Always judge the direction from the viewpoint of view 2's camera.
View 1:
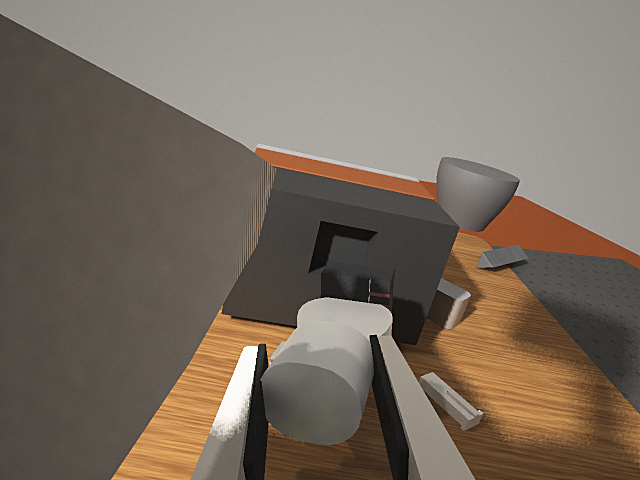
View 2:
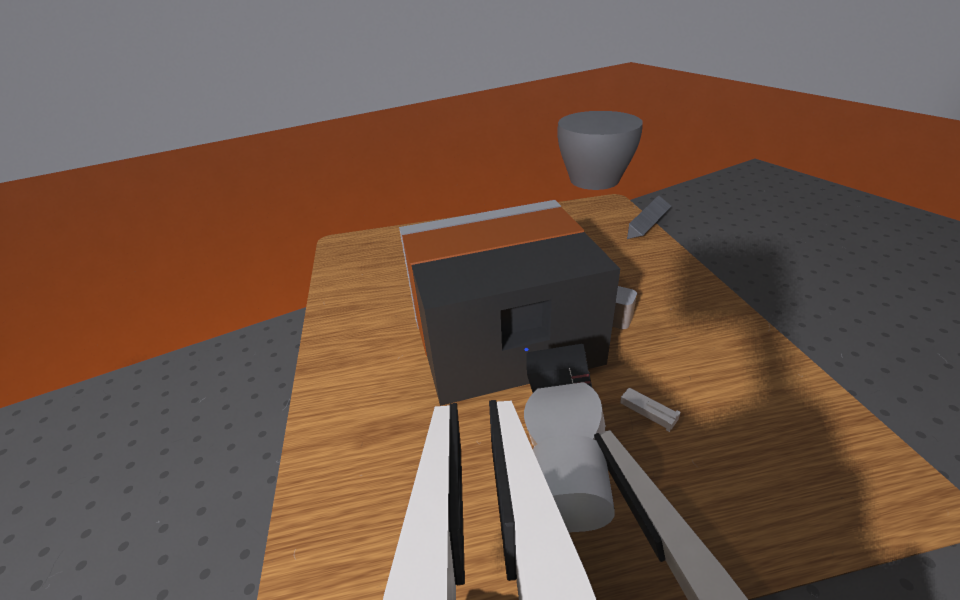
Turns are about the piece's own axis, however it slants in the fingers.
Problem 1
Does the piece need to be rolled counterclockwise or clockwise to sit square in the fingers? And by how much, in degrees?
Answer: 5 degrees counterclockwise

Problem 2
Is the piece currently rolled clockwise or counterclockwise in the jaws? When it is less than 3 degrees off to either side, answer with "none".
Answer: clockwise
